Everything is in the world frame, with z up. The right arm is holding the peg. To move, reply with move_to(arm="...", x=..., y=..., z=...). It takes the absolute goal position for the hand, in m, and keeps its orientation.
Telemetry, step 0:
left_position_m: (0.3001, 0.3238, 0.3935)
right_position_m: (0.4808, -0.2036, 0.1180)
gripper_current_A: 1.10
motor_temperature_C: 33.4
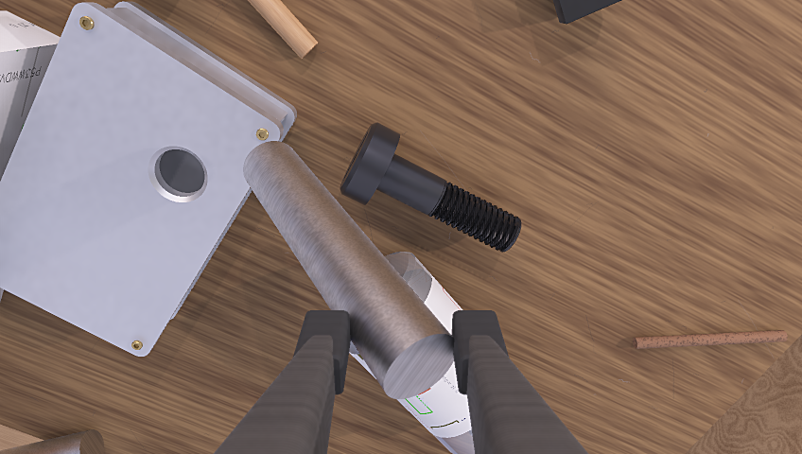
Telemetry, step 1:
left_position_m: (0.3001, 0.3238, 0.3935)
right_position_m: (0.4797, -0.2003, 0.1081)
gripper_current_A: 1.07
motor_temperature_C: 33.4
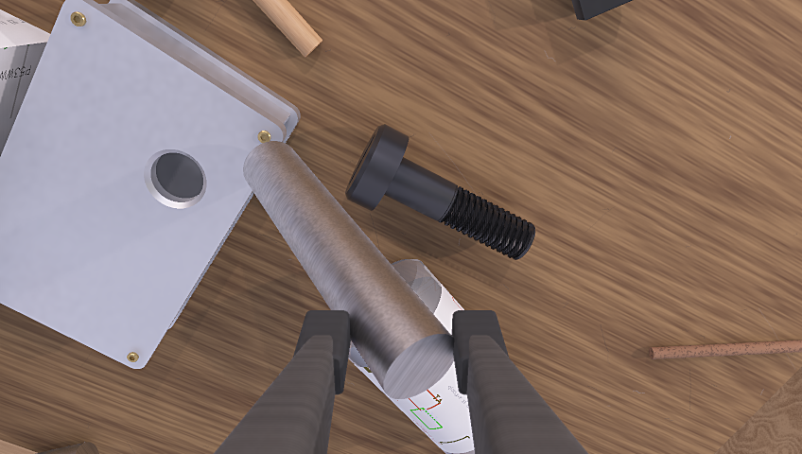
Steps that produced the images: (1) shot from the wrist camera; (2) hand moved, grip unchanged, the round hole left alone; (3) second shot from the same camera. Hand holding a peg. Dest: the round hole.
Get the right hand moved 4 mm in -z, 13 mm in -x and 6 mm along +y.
move_to(arm="right", x=0.4667, y=-0.1943, z=0.1041)
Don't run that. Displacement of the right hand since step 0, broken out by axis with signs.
(-0.0011, 0.0033, -0.0099)
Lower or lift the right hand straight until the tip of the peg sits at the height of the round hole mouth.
move_to(arm="right", x=0.4797, y=-0.2003, z=0.0969)
